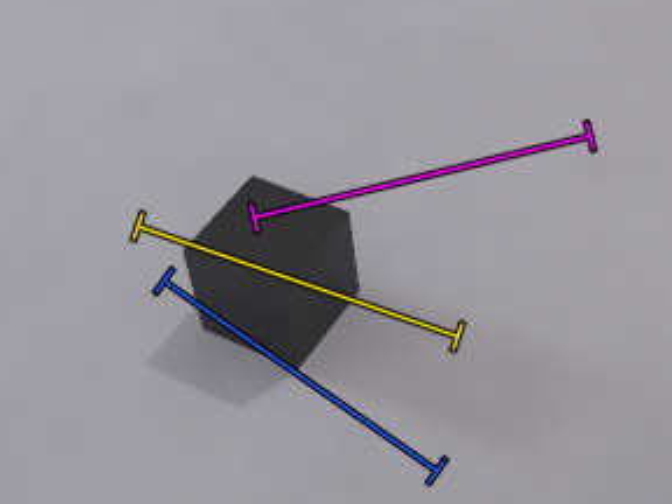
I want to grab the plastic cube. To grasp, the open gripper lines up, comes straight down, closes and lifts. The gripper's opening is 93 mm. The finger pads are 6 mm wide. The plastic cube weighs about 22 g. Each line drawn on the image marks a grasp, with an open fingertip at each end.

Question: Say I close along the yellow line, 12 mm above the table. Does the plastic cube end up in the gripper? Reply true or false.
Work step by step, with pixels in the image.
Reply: Open fingertips: (138, 226) and (457, 336)
Way in: clear.
The fingers overlap it by 17 mm from their tips.
Width at the pads: 29 mm
Once gripped, the pads press on it head-on.
Weight: about 22 g
Center of mass: (274, 271), 1 mm horizontally from the middle of where it's gripped
The pads can hold that.
Answer: true
